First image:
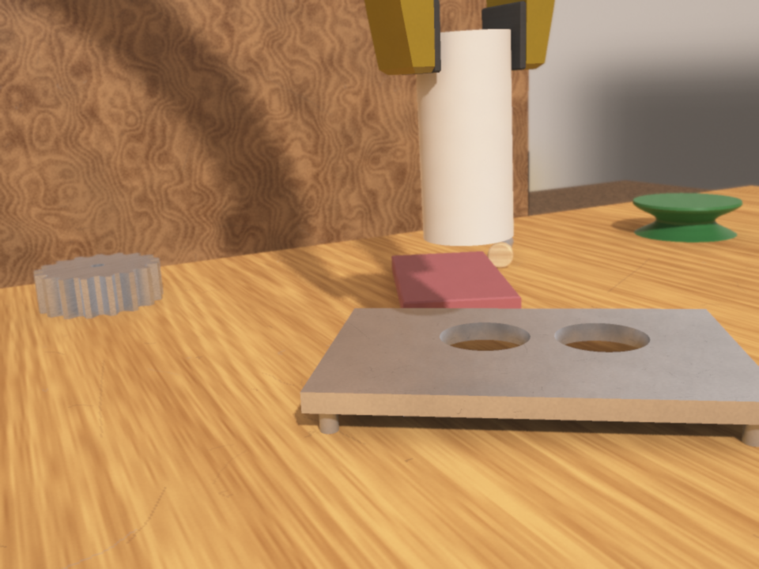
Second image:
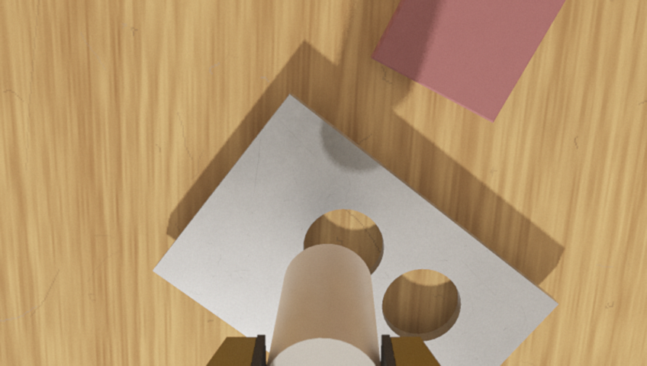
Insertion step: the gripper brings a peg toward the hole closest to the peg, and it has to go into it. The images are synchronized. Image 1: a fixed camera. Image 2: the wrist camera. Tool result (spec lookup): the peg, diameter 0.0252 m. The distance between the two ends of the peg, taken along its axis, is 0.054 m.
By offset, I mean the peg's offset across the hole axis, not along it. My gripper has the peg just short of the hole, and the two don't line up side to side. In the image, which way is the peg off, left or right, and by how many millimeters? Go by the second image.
Left, 5 mm
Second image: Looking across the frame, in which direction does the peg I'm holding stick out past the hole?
To the left.
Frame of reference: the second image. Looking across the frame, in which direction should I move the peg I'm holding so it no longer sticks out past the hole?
To the right.
